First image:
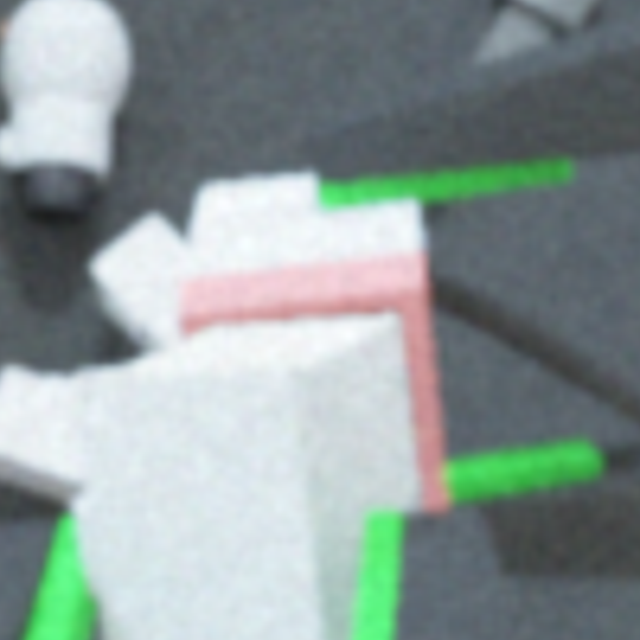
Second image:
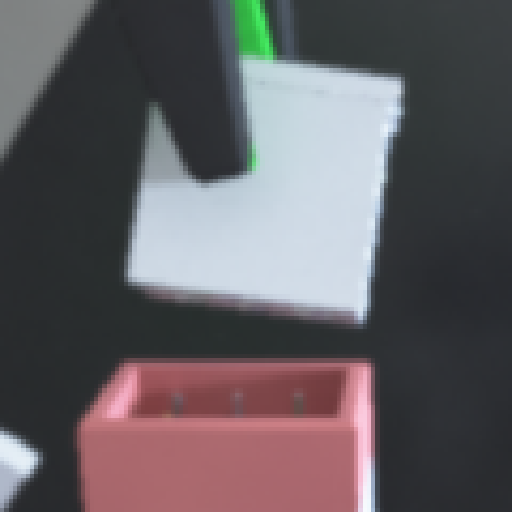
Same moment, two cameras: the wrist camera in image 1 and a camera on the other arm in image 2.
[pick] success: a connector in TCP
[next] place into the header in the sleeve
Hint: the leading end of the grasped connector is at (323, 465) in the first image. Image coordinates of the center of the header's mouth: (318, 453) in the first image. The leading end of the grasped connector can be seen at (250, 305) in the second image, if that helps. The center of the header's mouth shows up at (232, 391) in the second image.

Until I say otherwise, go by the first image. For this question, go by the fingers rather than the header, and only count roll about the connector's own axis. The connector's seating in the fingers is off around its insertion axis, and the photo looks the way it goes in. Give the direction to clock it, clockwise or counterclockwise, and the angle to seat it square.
clockwise, 5°
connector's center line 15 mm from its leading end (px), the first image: (241, 519)
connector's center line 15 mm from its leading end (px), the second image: (272, 148)
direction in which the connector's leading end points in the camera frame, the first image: [0.26, -0.10, 0.96]

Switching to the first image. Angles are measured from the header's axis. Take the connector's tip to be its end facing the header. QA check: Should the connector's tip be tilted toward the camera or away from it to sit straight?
The tip should be tilted 5° toward the camera.

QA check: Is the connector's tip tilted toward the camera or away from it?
The tip is tilted 5° away from the camera.
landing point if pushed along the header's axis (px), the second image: (254, 393)

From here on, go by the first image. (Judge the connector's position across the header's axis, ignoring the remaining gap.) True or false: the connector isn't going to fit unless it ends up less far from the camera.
False
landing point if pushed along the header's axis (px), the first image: (324, 424)
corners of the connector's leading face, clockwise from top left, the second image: (127, 282), (360, 315), (361, 325), (150, 296)
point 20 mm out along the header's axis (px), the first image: (315, 554)
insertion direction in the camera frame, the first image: [-0.10, -0.21, 0.97]
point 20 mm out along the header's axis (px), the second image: (222, 186)
